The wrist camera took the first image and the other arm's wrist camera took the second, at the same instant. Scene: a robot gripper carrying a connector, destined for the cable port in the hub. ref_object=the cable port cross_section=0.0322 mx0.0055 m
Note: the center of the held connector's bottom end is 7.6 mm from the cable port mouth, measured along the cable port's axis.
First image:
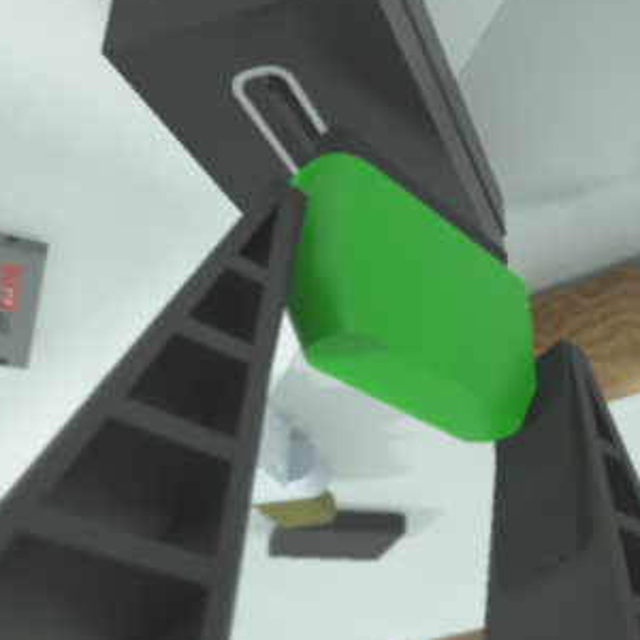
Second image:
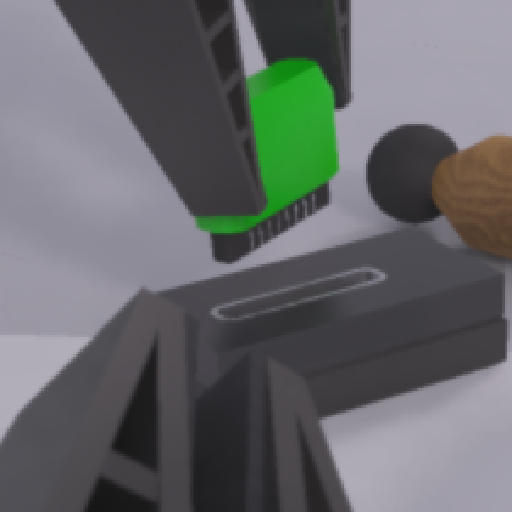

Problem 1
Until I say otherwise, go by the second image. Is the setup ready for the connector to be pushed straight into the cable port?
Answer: No. Tilt the connector's tail end 3.2° right, pivoting on its leading end. Twist it 23.3° clockwise, as seen from its tail end. Move the connector 4 mm right and 12 mm to the near side. Then guide it straight in.

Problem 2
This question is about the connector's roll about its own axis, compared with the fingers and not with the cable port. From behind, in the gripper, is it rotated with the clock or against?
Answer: with

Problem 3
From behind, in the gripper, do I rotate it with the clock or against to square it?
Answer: against

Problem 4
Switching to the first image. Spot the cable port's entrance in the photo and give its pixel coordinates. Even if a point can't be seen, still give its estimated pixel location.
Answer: [319, 166]

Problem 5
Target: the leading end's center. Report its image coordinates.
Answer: [419, 202]

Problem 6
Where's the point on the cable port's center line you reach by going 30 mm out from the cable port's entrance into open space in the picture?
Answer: [312, 372]

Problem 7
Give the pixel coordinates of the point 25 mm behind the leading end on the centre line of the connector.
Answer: [420, 376]

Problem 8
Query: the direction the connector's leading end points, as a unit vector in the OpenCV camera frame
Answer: [-0.05, -0.85, 0.52]

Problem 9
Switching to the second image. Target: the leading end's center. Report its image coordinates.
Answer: [273, 231]

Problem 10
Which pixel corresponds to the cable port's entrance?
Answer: [300, 294]

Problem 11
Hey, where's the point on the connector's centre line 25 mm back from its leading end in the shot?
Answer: [258, 97]

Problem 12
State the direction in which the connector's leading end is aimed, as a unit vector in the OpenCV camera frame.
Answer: [0.10, 0.85, 0.52]

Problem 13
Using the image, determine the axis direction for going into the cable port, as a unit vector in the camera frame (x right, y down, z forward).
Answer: [0.05, 0.87, 0.49]

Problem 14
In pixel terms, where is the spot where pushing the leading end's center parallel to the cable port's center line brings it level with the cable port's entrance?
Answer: [276, 270]

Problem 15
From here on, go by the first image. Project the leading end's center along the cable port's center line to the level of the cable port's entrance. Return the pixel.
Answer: [417, 155]

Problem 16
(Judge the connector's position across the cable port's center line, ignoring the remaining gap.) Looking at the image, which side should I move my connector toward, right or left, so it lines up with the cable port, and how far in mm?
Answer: Left, 13 mm

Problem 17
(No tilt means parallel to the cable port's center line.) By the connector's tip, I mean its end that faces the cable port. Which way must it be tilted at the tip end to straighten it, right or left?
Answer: left

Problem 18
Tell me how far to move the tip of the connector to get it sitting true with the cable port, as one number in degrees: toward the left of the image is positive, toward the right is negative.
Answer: 1.5°

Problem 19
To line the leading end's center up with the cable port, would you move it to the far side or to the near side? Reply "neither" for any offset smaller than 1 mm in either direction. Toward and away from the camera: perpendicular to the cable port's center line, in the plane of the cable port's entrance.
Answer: far side
